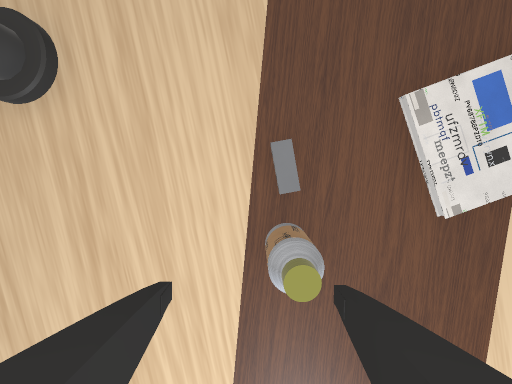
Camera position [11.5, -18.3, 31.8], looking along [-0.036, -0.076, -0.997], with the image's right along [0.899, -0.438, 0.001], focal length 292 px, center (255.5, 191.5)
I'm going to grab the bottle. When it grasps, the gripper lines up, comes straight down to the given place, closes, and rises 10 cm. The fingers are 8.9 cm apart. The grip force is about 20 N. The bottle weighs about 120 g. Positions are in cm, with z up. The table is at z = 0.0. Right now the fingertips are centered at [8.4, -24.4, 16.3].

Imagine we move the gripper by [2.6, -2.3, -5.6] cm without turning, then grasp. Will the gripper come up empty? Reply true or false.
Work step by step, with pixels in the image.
Open fingertips: [239, 270] and [358, 272]
Their height above the table: 10.6 cm
Way in: clear.
The fingers overlap it by 0.5 cm from their tips.
Width at the pads: 2.6 cm
Once gripped, the pads press on it about 10° from head-on.
Weight: about 120 g
Center of mass: [291, 257], 0.7 cm horizontally from the middle of where it's gripped
The pads can hold that.
Answer: false

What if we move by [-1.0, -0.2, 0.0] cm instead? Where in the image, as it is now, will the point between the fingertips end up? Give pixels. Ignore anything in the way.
[237, 303]

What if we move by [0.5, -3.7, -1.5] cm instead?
[287, 331]

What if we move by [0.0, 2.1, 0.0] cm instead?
[235, 257]

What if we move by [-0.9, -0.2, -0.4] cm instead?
[239, 298]

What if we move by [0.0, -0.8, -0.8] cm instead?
[259, 298]

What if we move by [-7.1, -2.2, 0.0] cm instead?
[157, 378]

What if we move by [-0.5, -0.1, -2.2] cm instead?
[247, 281]

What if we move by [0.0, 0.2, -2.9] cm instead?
[252, 270]
